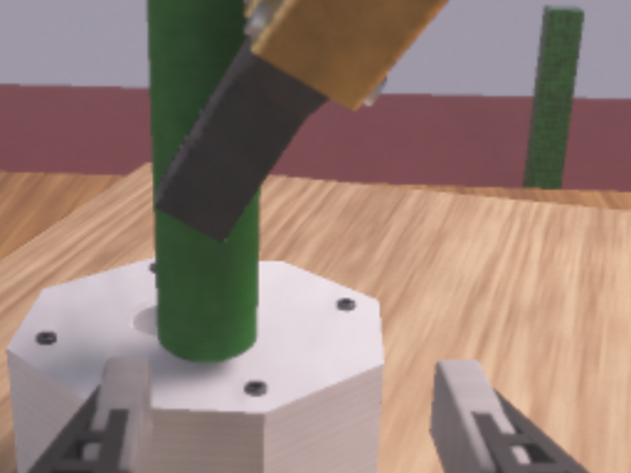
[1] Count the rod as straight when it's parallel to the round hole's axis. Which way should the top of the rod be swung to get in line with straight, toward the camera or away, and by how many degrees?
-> Away from the camera, 6°
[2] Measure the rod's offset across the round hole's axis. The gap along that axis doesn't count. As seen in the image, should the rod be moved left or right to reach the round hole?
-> Left
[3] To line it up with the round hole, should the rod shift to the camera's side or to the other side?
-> the other side
